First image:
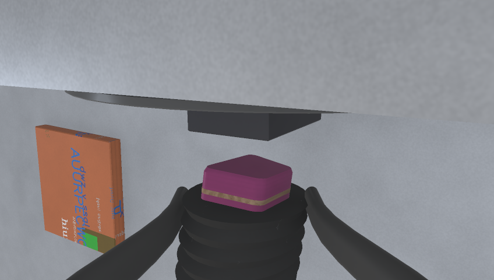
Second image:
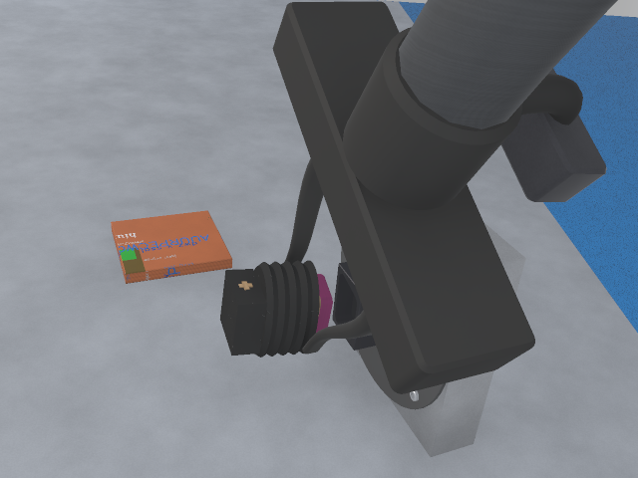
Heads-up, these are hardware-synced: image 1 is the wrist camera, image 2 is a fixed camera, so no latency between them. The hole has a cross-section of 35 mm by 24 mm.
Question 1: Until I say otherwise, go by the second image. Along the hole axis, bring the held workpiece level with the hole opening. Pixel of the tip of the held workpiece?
(346,302)
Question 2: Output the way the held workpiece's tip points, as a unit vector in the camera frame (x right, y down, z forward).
[0.94, -0.02, 0.35]
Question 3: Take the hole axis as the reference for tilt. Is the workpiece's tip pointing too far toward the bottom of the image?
Yes
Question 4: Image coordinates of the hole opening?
(345,306)
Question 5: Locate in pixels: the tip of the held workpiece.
(324,306)
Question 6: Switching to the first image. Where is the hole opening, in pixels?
(258,125)
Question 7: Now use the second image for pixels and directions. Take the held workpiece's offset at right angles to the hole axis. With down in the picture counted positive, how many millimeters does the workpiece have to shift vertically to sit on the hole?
3 mm
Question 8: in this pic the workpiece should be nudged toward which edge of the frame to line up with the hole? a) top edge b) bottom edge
b
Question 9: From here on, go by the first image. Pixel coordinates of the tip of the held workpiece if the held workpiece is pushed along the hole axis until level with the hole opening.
(253,127)
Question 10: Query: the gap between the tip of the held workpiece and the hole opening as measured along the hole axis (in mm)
14 mm
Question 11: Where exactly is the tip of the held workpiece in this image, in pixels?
(253,166)
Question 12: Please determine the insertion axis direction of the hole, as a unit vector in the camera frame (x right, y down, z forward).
[-0.01, -0.98, -0.22]
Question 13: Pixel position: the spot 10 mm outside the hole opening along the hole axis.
(258,153)
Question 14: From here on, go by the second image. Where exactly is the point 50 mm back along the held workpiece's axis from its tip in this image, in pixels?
(237,311)
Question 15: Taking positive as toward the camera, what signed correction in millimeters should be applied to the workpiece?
-2 mm
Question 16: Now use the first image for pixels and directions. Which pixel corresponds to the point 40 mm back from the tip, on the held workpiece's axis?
(240,270)
